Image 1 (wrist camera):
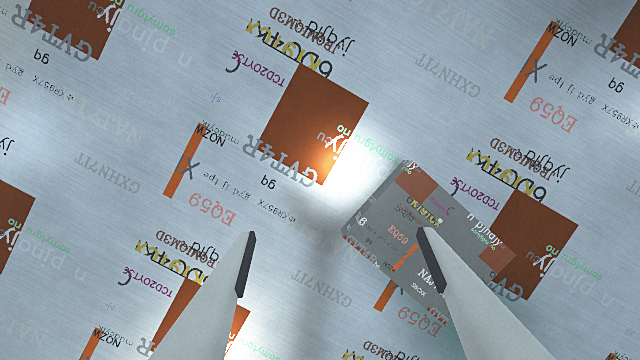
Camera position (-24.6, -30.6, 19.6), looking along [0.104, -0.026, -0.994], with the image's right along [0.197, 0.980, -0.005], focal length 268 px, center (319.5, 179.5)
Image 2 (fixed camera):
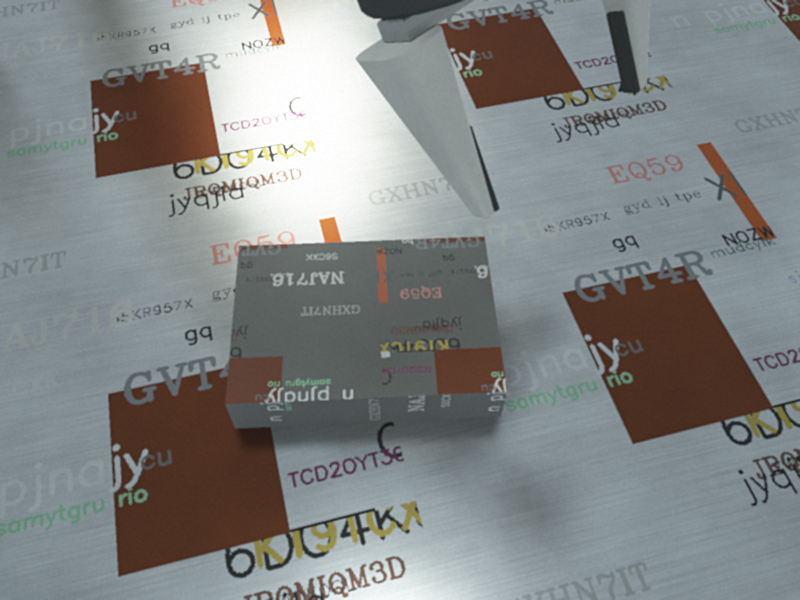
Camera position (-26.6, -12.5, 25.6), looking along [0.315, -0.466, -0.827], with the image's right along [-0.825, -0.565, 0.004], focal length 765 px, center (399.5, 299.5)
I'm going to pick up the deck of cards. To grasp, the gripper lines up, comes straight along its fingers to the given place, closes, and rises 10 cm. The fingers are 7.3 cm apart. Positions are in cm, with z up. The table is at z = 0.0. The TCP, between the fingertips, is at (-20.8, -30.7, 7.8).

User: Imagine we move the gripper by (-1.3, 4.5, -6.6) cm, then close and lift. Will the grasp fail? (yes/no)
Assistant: yes

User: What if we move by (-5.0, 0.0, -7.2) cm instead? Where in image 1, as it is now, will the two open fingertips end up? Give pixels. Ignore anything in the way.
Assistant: (264, 135) and (368, 132)

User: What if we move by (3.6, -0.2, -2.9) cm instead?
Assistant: (279, 279) and (406, 277)

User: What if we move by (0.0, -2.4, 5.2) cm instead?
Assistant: (116, 314) and (395, 308)

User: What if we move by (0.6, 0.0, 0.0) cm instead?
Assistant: (258, 246) and (418, 243)

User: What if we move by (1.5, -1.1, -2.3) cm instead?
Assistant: (252, 251) and (386, 248)

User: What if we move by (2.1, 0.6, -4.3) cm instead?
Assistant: (289, 243) and (406, 240)

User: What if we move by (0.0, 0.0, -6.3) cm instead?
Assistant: (277, 206) and (384, 204)
